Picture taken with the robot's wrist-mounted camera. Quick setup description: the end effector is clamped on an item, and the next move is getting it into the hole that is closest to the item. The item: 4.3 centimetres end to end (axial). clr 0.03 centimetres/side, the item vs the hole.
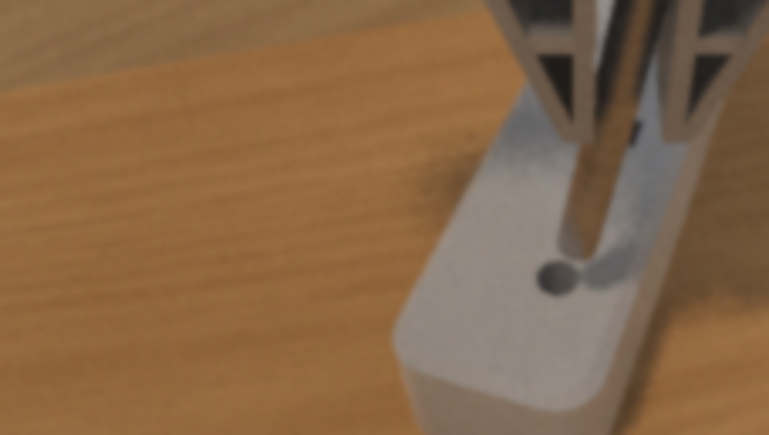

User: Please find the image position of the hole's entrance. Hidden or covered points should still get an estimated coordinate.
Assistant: [557, 278]
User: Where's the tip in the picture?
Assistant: [577, 244]
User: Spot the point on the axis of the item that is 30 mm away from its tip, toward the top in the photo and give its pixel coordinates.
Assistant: [637, 13]
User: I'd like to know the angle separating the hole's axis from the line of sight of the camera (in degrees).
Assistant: 35.9°
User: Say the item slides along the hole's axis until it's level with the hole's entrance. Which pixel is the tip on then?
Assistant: [577, 294]
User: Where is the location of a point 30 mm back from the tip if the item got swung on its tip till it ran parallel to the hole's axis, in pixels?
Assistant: [572, 8]
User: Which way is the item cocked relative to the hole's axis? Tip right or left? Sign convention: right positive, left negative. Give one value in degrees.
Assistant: -9.8
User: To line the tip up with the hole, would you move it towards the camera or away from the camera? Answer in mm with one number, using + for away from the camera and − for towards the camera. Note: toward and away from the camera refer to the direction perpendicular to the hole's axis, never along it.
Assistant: +2
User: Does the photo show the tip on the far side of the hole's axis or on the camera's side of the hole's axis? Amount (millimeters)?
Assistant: Camera's side, 2 mm
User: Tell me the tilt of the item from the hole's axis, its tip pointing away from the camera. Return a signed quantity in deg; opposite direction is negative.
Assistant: +0.5
